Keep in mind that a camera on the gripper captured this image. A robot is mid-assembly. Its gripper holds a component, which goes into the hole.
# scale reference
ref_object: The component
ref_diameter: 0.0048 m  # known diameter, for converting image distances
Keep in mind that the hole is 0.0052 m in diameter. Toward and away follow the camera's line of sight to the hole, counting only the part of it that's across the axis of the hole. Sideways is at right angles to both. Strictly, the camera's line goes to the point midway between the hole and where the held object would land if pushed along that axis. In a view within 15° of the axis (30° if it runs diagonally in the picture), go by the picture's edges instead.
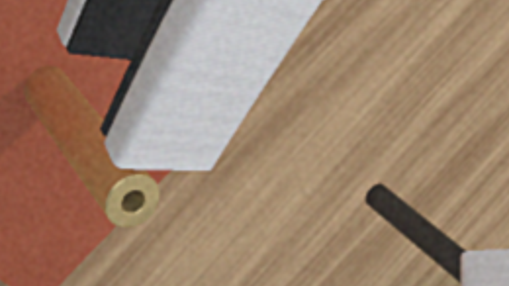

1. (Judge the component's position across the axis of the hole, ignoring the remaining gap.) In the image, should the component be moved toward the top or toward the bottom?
Bottom
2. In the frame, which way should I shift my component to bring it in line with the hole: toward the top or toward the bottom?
bottom
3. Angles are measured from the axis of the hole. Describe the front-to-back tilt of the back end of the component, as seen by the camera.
Leaning toward the camera
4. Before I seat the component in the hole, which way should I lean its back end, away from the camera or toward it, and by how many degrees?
Away from the camera, by 3 degrees.
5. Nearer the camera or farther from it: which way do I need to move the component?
Nearer the camera.
